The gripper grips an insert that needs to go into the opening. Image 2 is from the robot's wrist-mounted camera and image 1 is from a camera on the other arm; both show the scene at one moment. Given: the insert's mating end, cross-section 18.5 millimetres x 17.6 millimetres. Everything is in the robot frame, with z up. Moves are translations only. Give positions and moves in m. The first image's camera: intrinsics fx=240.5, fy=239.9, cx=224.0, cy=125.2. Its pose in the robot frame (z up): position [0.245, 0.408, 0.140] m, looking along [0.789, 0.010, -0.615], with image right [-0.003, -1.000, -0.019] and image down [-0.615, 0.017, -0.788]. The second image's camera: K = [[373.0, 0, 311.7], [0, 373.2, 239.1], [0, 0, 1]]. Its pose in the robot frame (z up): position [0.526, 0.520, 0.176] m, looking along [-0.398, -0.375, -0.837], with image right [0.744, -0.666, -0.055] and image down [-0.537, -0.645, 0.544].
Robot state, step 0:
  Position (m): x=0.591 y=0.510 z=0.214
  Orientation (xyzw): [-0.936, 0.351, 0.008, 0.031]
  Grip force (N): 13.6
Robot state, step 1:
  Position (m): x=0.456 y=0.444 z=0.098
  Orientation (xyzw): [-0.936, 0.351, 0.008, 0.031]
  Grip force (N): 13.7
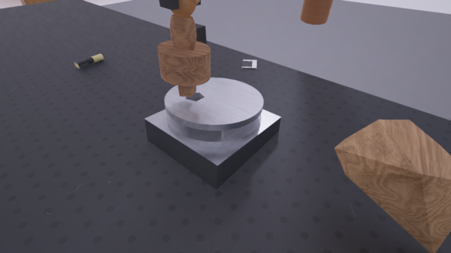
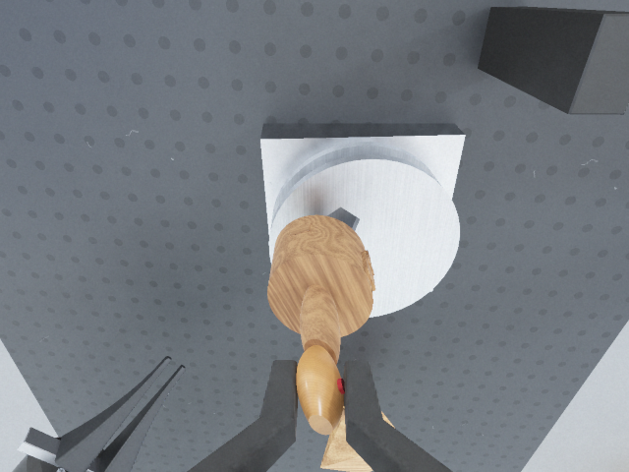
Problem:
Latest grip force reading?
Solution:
13.7 N
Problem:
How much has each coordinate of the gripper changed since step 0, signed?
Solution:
x=-0.135 y=-0.066 z=-0.116
